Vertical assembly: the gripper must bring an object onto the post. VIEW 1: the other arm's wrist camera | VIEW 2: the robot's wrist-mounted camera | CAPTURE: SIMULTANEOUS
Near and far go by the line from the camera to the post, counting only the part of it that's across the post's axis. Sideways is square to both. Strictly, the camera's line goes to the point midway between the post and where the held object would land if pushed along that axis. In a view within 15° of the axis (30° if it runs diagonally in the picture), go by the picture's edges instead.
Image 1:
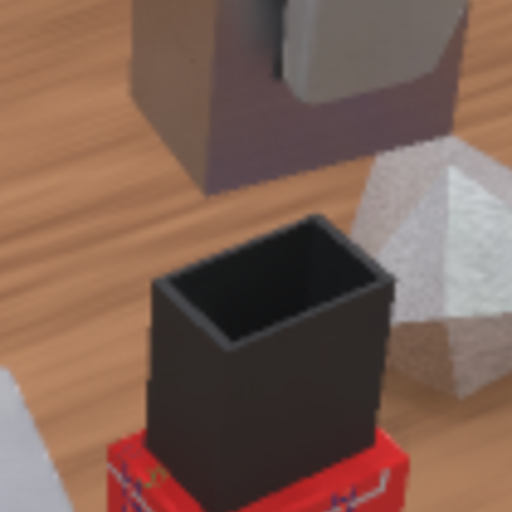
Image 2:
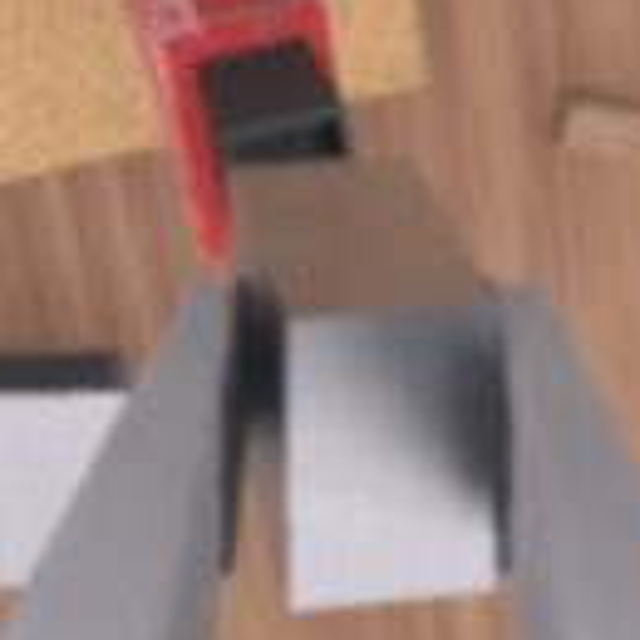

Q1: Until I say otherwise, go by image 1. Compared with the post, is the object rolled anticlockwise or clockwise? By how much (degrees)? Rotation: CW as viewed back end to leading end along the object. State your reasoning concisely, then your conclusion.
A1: Across its leading end, its midline runs from (165, 147) to (405, 89)
Matched to the post, that would run from (177, 160) to (392, 77)
So it's rolled about 10° clockwise
Answer: clockwise, 10°
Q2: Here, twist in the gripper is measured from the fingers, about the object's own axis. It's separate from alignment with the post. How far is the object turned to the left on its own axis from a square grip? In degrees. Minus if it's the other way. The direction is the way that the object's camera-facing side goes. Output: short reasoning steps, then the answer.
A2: Across its leading end, its midline runs from (165, 147) to (405, 89)
Square in the fingers, that would run from (165, 148) to (405, 89)
So it's rolled about 0°
Answer: 0
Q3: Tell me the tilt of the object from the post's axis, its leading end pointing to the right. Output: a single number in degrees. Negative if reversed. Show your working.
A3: Leading end at (287, 118)
10 mm back along its center line: (295, 24)
If it were straight, that would be at (295, 24)
The difference has a component of 0.0 px to the left
At about 11.79 px/mm, that's 0.0 / 11.79 = 0.0 mm
Its back end leans asin(0.0 / 10) = 0° that way
Answer: 0
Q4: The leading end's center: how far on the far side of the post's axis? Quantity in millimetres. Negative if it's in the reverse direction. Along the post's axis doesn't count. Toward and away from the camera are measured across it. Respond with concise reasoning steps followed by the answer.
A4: Image 1: leading end at (287, 118), post at (274, 279)
Image 2: leading end at (319, 287), post at (301, 213)
Let g be the gap along the axis, d the offset away from image 1's camera, and s the offset to the right in image 1
s ≈ -0.1 mm
In image 1 it looks 14.3 mm out along the axis: 0.76 g + 0.65 d = 14.3
In image 2 it looks -1.3 mm across the axis (right is positive): 0.61 d - 0.79 s = -1.3
Solving: g = 20.7 mm, d = -2.3 mm
Answer: -2.3
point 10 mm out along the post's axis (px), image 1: (281, 196)
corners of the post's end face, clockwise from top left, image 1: (152, 279), (318, 211), (396, 278), (226, 352)
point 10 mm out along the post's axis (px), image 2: (319, 253)
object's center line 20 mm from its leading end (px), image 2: (362, 386)
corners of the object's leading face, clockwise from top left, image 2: (226, 166), (409, 154), (407, 403), (231, 418)
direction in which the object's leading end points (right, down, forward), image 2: [-0.20, -0.30, 0.93]
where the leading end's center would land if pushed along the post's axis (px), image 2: (282, 203)
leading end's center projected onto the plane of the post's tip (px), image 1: (271, 294)
